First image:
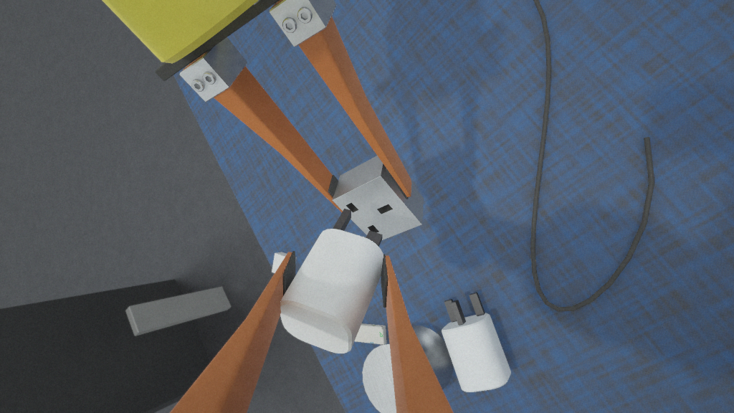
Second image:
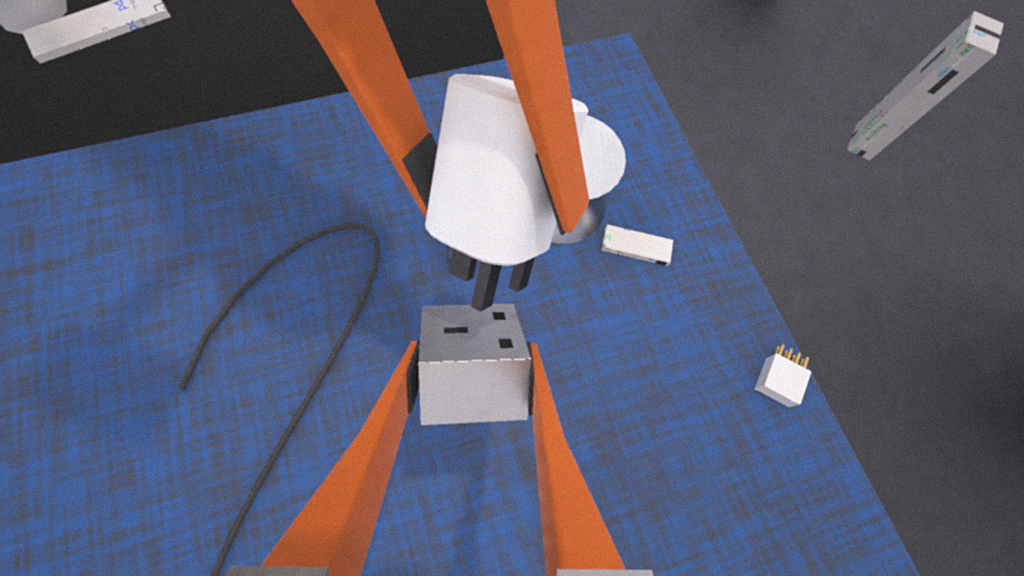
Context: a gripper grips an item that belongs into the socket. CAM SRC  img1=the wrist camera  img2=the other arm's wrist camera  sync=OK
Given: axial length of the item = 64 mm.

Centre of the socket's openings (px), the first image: (375, 213)
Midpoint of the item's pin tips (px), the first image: (363, 230)
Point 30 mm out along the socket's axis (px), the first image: (367, 250)
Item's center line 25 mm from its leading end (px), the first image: (346, 264)
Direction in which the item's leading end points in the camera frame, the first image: [0.34, -0.66, 0.67]
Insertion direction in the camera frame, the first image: [0.15, -0.68, 0.72]
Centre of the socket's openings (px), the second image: (476, 329)
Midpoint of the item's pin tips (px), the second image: (477, 285)
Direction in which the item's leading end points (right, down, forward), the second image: [-0.22, 0.87, 0.45]
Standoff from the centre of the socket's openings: 20.5 mm
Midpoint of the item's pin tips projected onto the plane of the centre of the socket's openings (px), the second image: (477, 338)
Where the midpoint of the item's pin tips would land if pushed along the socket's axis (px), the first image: (368, 206)
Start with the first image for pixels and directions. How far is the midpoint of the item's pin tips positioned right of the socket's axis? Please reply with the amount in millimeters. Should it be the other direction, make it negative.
-4.6
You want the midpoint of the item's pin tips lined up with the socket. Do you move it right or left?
Right
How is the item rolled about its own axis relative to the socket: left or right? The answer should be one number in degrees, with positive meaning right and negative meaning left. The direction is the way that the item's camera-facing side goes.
+39.8
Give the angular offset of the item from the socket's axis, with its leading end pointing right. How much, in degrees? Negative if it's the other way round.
+11.2
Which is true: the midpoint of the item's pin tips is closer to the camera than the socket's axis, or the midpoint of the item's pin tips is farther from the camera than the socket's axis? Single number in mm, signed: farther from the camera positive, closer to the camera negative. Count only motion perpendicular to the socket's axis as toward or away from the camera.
-5.0
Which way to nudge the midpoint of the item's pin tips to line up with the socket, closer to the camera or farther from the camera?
Farther
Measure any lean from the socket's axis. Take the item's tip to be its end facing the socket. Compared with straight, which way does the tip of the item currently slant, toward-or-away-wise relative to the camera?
Toward the camera
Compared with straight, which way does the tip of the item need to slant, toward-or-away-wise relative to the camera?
Away from the camera
